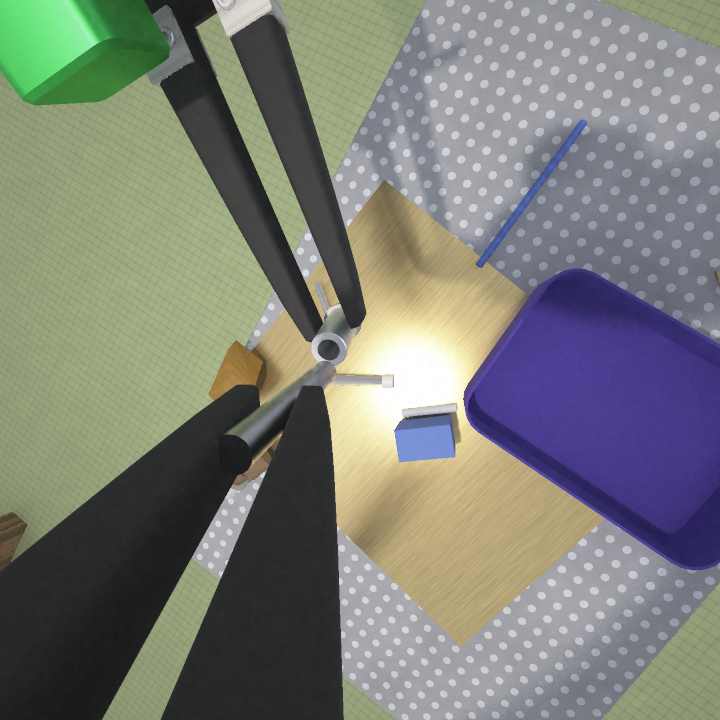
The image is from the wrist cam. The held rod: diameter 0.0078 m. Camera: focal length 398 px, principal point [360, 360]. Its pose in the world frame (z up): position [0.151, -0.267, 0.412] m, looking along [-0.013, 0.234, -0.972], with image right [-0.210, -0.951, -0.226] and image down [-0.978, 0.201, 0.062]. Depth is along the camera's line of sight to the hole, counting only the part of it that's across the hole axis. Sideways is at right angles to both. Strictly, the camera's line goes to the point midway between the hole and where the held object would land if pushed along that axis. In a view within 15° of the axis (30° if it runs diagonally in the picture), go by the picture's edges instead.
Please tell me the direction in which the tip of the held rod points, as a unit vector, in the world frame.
[0.15, 0.02, -0.99]
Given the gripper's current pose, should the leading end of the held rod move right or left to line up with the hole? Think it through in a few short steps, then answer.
Tip at [325, 372], hole at [328, 350]
Gap along the axis ≈ 16.7 mm
Pushed straight in, it lands at [334, 351]
Its miss has a component of 6.2 px right
Scale that way ≈ 2.7 px/mm
Offset = 6.2 / 2.7 = 2.3 mm
So: left
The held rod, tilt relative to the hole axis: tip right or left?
right
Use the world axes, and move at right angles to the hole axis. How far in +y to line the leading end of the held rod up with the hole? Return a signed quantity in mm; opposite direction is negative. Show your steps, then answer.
Move right ≈ -2.3 mm, along [-0.62, -0.75, -0.25]
Move away from the camera ≈ 0.4 mm, along [-0.69, 0.67, -0.28]
y: -2.3 × -0.75 + 0.4 × 0.67 = 2.0 mm
So: 2.0
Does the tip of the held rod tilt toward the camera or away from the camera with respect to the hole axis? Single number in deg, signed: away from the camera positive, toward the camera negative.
11
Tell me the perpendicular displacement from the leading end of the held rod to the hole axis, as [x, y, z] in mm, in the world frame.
[1.1, 2.0, 0.5]
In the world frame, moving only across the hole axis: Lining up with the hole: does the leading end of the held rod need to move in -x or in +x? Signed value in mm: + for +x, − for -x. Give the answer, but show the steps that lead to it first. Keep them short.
Move right ≈ -2.3 mm, along [-0.62, -0.75, -0.25]
Move away from the camera ≈ 0.4 mm, along [-0.69, 0.67, -0.28]
x: -2.3 × -0.62 + 0.4 × -0.69 = 1.2 mm
So: 1.2
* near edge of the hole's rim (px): [333, 340]
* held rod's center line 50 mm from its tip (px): [263, 426]
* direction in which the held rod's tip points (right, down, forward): [0.18, -0.20, 0.96]
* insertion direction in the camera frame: [0.13, -0.42, 0.90]
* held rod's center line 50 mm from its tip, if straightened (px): [277, 473]
